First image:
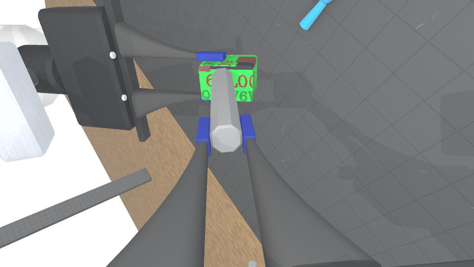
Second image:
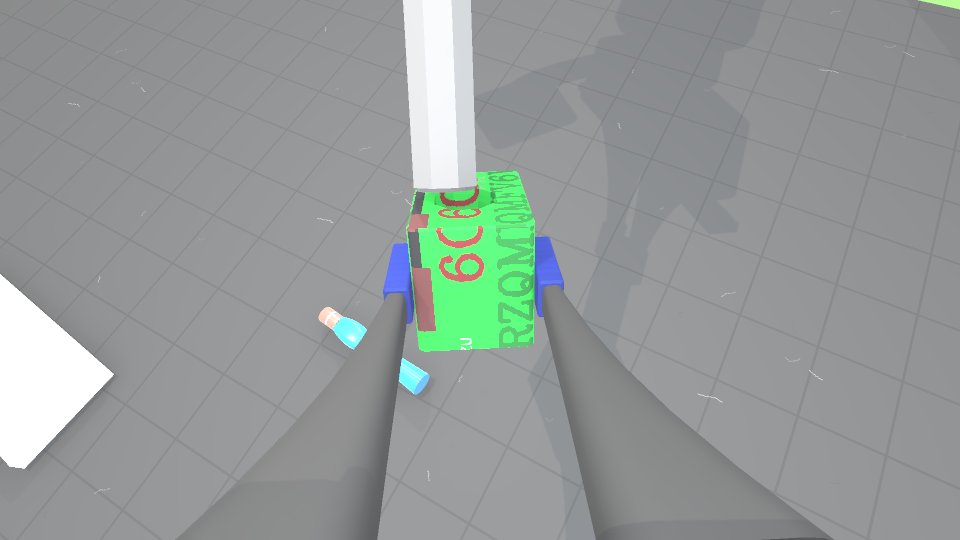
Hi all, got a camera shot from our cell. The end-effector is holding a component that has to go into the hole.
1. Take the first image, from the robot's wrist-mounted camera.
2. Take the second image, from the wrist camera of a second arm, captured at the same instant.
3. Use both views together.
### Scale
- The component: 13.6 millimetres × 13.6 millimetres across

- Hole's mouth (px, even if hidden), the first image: (223, 82)
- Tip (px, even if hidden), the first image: (222, 77)
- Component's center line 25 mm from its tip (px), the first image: (223, 91)
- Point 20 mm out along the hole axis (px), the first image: (216, 93)
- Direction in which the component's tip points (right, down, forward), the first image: [-0.07, -0.51, 0.85]
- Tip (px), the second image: (445, 190)
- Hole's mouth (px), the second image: (465, 198)
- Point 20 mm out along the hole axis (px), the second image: (460, 107)
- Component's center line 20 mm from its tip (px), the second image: (441, 96)
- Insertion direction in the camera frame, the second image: [0.04, 0.89, 0.45]
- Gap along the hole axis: 2 mm
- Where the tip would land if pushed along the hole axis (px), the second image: (446, 199)
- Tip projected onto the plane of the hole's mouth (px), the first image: (222, 76)
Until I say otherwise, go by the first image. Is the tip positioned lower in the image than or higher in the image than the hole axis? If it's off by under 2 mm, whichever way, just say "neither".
Higher
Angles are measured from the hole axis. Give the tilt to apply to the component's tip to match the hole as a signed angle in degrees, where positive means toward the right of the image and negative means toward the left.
+13.5°
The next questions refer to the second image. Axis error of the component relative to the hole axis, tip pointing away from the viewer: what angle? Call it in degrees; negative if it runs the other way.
-13.5
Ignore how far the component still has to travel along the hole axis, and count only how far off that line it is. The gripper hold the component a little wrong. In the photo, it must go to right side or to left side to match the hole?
Right side
